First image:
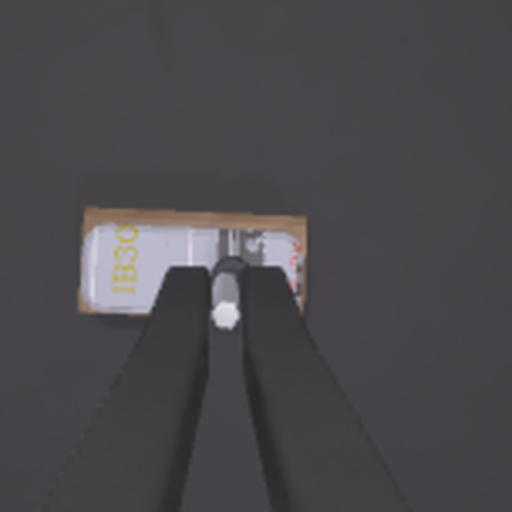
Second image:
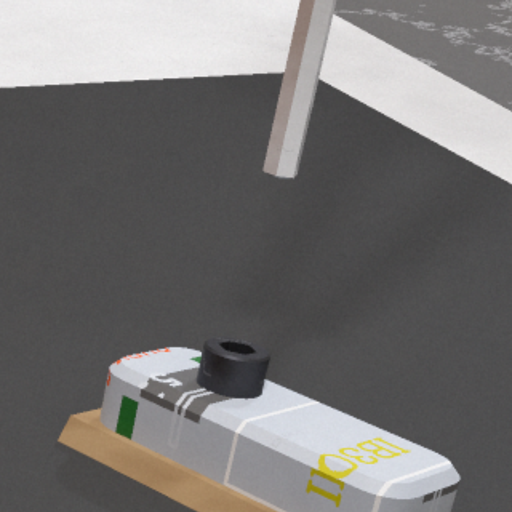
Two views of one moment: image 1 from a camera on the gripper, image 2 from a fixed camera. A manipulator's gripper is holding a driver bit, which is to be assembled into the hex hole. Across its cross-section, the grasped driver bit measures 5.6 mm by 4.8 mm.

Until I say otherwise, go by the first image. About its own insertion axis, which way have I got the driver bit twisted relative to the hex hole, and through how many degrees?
Counterclockwise, through 23 degrees.
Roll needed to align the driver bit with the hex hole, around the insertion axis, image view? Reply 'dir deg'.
cw 23
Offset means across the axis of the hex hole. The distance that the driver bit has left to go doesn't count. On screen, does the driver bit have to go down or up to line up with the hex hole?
Down
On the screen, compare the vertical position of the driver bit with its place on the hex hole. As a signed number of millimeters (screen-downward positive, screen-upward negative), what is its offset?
-2 mm
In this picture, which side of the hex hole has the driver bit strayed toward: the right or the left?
It has strayed toward the left.
